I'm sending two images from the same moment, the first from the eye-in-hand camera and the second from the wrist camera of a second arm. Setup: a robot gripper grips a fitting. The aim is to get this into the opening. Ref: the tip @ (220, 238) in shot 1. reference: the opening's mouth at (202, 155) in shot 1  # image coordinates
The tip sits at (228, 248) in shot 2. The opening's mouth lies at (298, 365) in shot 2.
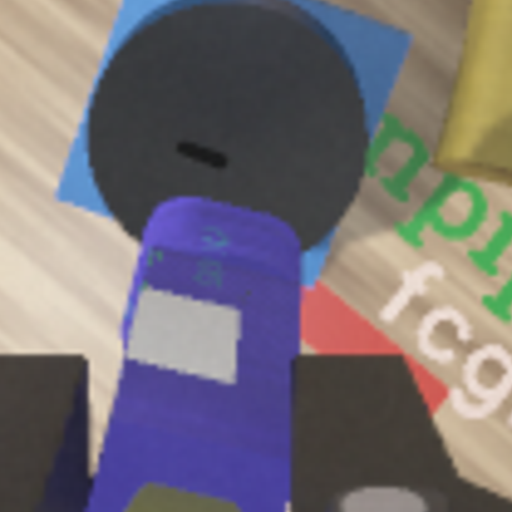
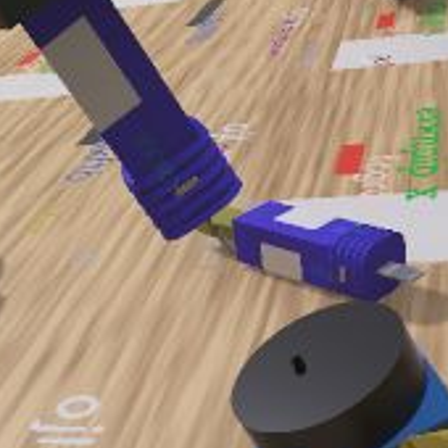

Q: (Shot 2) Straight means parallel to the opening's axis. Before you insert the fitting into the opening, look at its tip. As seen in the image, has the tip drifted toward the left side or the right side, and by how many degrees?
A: The right side, 3 degrees
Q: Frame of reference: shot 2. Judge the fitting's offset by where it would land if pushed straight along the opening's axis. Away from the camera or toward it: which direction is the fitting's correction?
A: Away from the camera.
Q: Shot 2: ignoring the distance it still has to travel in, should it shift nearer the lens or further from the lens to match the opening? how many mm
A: further from the lens, 3.6 mm
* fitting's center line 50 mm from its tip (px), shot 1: (189, 491)
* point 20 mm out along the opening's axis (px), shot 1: (192, 204)
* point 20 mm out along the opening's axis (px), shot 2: (248, 281)
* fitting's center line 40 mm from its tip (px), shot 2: (80, 33)
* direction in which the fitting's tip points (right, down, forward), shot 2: [0.55, 0.64, 0.54]
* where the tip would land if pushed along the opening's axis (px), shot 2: (304, 374)
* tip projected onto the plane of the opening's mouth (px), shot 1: (231, 163)
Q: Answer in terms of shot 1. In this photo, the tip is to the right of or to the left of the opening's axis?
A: right
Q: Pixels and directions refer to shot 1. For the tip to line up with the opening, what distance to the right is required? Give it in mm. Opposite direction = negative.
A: -3.5
